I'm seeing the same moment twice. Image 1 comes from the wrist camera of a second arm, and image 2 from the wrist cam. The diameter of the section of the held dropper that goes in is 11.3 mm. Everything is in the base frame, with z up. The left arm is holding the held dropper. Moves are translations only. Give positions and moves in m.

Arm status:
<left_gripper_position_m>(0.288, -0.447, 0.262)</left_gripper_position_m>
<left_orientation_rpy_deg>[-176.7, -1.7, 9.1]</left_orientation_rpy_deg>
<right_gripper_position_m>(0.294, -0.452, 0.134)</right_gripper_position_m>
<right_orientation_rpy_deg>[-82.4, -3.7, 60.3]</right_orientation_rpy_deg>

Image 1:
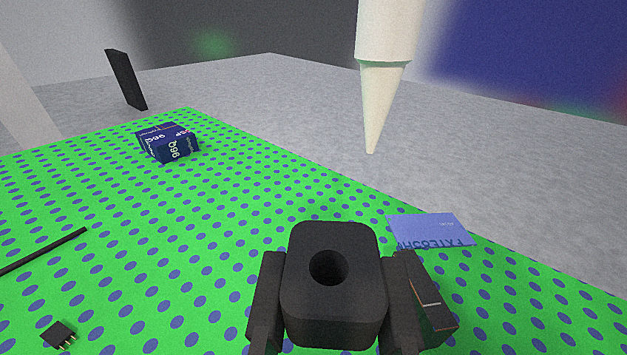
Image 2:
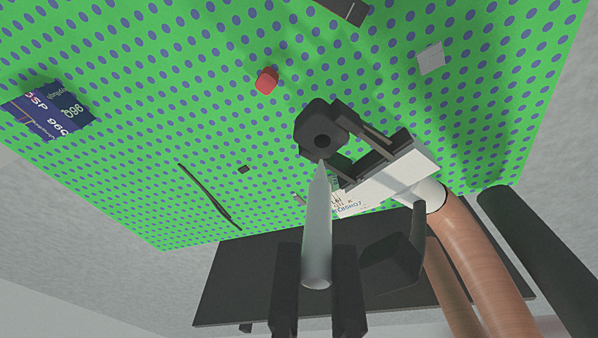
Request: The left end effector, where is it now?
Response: (0.288, -0.447, 0.262)
